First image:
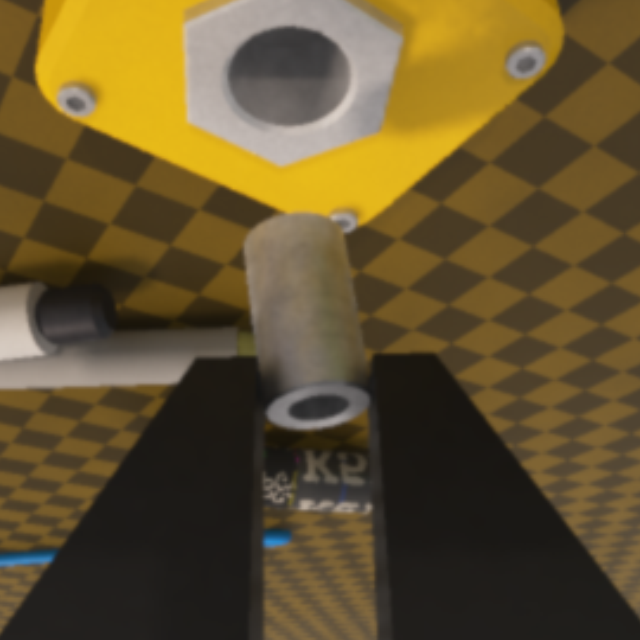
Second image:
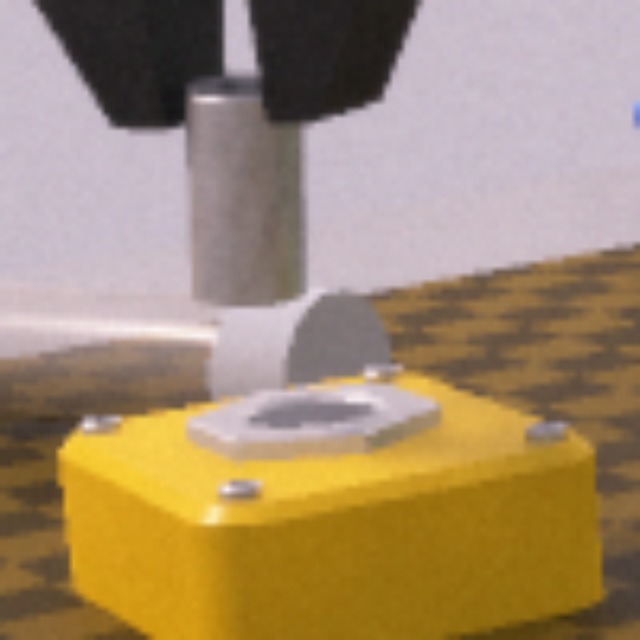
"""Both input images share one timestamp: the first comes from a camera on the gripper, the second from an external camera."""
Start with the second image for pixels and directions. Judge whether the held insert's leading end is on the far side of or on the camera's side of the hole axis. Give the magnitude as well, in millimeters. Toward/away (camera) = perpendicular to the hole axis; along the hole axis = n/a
Camera's side, 8.7 mm
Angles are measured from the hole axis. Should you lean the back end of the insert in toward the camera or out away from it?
away
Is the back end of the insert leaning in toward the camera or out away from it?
toward
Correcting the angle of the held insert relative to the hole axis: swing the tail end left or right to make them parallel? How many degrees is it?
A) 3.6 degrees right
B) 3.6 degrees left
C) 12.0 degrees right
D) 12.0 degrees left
B
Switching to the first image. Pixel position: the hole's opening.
[289, 84]
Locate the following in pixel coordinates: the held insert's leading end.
[294, 244]
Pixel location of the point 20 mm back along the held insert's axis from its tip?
[316, 392]
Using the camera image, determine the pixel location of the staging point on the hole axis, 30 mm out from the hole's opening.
[296, 299]
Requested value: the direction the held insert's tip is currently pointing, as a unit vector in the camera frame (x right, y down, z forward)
[-0.13, -0.92, 0.38]
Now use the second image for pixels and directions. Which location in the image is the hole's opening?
[312, 410]
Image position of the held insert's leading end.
[249, 292]
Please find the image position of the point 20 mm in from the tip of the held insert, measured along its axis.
[244, 104]
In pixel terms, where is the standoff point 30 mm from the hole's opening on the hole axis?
[287, 136]
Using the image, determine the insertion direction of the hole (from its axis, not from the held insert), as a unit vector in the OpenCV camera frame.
[0.10, 0.95, 0.29]
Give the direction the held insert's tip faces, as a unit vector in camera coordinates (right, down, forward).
[0.04, 0.93, 0.37]
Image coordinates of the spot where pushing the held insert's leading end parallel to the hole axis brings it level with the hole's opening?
[263, 432]
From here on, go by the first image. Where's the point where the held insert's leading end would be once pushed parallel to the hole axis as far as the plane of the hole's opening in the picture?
[291, 148]
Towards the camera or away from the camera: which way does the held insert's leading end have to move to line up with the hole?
Towards
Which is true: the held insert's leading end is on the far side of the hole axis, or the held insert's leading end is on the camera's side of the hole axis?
Far side
